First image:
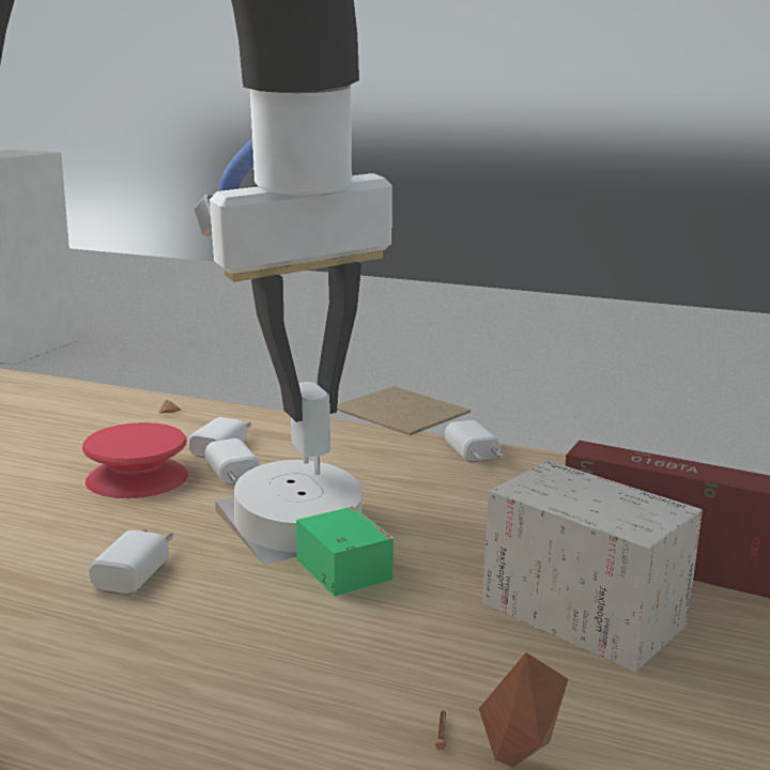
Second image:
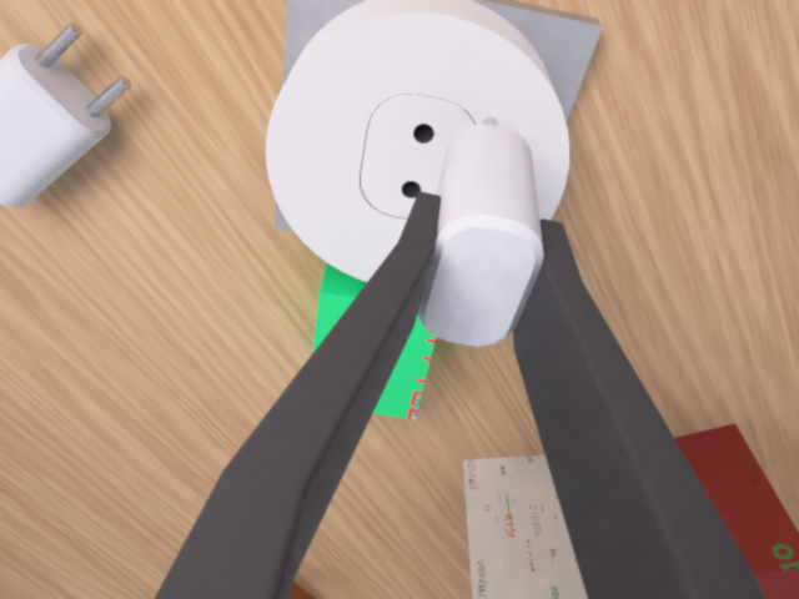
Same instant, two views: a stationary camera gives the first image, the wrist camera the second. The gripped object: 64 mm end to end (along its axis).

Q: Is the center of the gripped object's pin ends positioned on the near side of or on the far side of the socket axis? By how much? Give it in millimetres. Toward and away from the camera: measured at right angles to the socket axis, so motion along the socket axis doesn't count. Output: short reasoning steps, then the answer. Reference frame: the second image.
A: The second image: tip at (481, 154), socket at (417, 162)
The first image: tip at (311, 468), socket at (296, 487)
Let g be the gap along the axis, d the offset away from the second image's camera, and s the offset to the right in the second image
s ≈ 18.8 mm
In the second image it looks -3.2 mm out along the axis: 0.46 g + 0.89 d - 0.1 s = -3.2
In the first image it looks 14.1 mm out along the axis: 0.87 g - 0.37 d + 0.32 s = 14.1
Solving: g = 7.1 mm, d = -5.2 mm
Answer: Near side, 5.2 mm
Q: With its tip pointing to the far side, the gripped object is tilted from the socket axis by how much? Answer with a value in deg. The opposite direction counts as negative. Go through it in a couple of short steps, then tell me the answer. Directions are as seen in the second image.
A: Tip at (481, 154)
50 mm back along its center line: (478, 253)
If it were straight, that would be at (493, 256)
The difference has a component of 3.4 px to the near side
At about 3.65 px/mm, that's 3.4 / 3.65 = 0.9 mm
Its rear end leans asin(0.9 / 50) = 1° that way, so its tip points to the far side
Answer: +1
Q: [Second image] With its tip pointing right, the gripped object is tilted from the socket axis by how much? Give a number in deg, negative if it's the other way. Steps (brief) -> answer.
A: Tip at (481, 154)
50 mm back along its center line: (478, 253)
If it were straight, that would be at (493, 256)
The difference has a component of 14.8 px left
At about 4.52 px/mm, that's 14.8 / 4.52 = 3.3 mm
Its rear end leans asin(3.3 / 50) = 4° that way, so its tip points right
Answer: +4
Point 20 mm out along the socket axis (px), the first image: (297, 462)
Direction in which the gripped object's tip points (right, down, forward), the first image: [0.00, 0.91, 0.42]
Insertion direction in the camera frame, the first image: [-0.06, 0.92, 0.39]
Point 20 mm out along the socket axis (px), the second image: (415, 196)
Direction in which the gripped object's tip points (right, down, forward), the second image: [0.12, -0.62, 0.77]
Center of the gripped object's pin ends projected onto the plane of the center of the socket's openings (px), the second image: (479, 143)
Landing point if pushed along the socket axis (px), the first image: (311, 476)
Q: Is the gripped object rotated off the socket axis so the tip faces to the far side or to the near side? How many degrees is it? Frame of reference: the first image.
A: Far side, 2 deg
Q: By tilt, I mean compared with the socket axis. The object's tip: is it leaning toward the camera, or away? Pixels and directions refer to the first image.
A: away
